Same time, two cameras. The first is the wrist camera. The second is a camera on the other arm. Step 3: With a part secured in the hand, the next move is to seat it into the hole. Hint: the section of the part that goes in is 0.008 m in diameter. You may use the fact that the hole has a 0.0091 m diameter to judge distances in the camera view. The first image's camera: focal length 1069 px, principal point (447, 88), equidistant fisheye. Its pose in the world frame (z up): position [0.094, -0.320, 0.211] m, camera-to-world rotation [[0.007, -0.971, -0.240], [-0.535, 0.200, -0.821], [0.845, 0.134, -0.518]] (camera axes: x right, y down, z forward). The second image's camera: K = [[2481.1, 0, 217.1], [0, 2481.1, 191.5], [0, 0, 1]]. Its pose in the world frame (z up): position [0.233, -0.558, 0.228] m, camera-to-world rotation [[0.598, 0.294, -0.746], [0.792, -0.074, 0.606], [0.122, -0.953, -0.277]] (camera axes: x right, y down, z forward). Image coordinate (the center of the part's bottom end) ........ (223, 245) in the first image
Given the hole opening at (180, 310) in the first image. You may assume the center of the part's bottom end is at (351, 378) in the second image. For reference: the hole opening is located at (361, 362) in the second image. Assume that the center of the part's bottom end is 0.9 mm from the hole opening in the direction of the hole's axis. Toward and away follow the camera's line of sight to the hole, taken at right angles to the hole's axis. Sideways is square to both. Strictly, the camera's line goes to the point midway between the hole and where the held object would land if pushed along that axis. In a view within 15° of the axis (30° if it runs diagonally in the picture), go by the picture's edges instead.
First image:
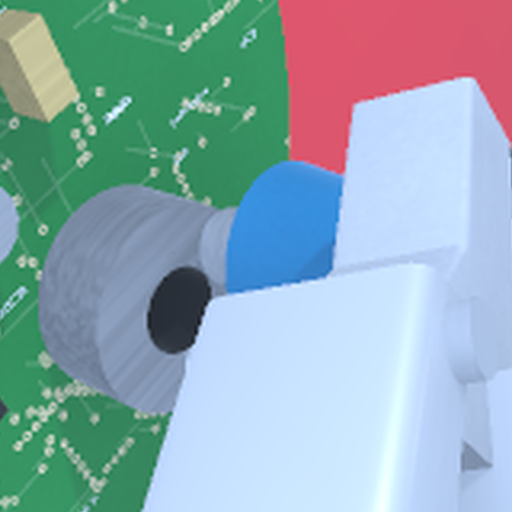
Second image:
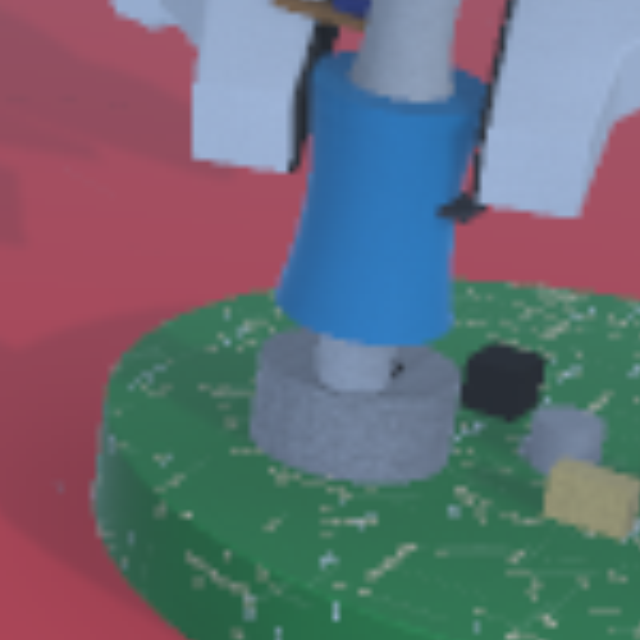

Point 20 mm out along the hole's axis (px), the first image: (337, 367)
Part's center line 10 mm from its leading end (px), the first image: (301, 258)
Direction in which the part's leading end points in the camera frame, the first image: [-0.87, -0.04, 0.49]
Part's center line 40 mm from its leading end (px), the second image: (412, 17)
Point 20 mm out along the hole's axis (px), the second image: (387, 185)
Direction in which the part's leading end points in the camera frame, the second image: [-0.13, 0.92, 0.37]
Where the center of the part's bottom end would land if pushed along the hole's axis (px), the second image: (350, 386)
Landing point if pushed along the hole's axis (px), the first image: (217, 243)
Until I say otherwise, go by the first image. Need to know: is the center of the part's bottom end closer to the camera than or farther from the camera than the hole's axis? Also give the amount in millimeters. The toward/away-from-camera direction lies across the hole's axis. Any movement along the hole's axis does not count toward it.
Farther, 2.1 mm
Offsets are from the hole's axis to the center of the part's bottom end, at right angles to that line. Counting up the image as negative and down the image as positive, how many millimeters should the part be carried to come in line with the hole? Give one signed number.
+7.6 mm
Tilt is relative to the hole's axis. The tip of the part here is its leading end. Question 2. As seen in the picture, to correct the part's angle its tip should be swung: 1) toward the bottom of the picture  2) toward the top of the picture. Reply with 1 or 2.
2
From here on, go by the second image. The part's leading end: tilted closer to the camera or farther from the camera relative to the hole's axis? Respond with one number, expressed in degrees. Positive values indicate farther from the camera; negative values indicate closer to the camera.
6
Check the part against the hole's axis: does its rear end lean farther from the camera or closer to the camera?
Closer
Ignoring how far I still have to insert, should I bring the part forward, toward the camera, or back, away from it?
I should bring it back.
